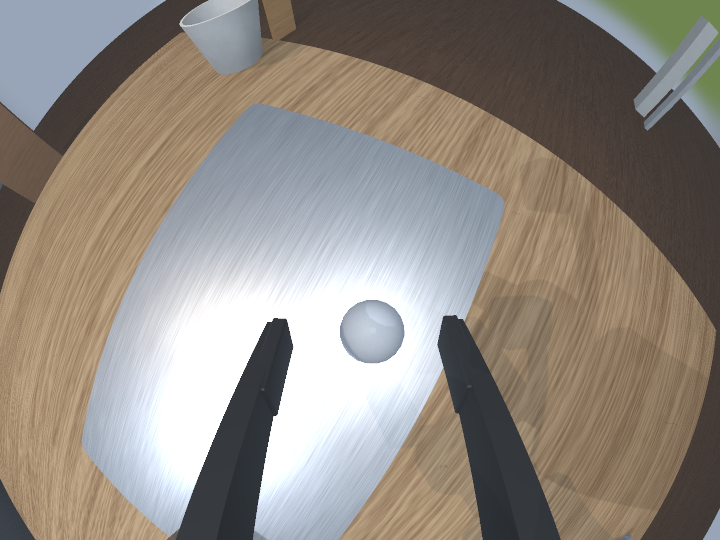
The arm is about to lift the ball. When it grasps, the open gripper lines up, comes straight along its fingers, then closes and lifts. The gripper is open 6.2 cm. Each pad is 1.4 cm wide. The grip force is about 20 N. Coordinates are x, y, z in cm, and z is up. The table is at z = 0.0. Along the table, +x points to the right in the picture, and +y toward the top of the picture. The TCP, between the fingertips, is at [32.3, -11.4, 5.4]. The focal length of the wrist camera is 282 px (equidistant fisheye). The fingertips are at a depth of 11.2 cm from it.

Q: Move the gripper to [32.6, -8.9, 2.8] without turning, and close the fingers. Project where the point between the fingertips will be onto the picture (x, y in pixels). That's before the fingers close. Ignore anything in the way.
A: [371, 284]

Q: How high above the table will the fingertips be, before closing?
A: 2.8 cm

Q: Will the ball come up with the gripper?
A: No.
